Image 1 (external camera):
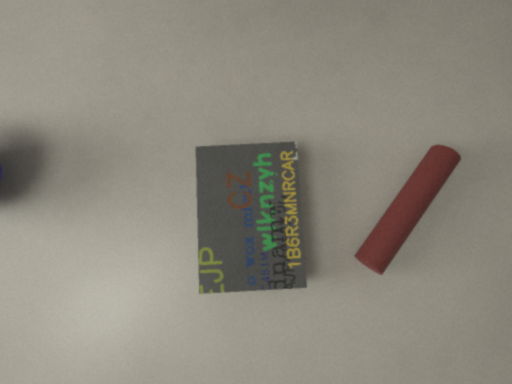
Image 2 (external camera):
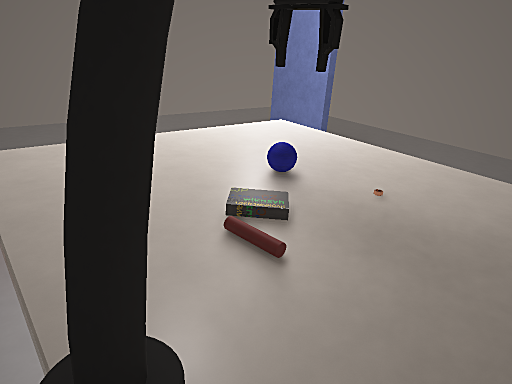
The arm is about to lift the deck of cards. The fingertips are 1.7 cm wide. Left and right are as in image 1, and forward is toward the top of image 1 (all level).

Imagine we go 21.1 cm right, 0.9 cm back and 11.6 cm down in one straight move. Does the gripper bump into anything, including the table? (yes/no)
no
